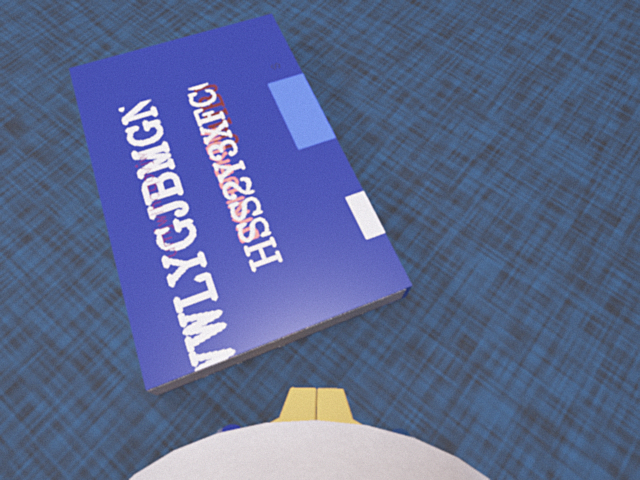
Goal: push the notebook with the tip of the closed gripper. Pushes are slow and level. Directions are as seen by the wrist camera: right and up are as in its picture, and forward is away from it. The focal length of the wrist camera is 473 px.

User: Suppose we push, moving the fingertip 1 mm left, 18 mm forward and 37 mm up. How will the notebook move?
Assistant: It slides, and turns counterclockwise by about 5° (seen from above).

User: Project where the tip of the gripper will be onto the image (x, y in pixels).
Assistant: (313, 276)

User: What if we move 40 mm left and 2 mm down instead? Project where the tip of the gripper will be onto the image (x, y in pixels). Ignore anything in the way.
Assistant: (180, 412)

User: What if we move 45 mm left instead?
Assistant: (163, 406)
